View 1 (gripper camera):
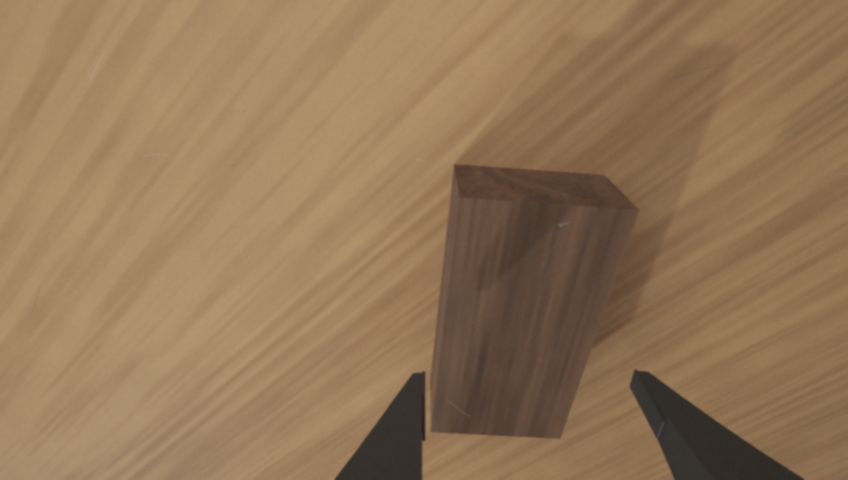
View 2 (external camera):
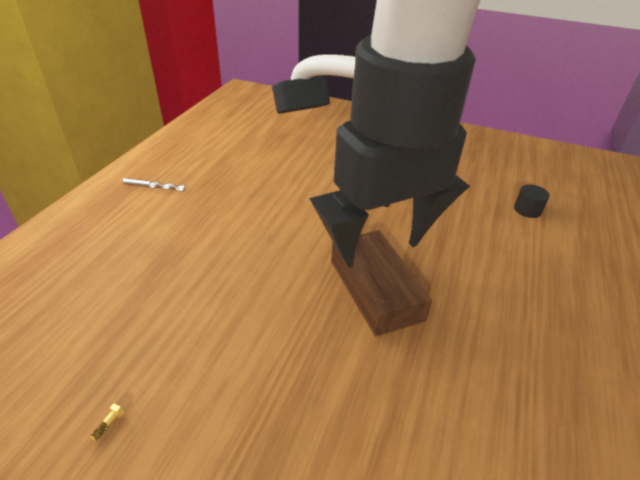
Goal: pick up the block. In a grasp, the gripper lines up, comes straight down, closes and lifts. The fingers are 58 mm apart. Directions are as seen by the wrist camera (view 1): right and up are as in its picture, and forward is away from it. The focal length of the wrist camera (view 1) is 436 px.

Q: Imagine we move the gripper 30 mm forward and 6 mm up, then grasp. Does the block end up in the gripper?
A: Yes

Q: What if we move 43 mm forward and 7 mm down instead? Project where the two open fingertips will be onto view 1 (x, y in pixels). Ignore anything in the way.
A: (425, 362) and (577, 361)

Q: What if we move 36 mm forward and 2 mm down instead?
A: (425, 353) and (584, 351)

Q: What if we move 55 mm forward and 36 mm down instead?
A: (425, 425) and (567, 424)
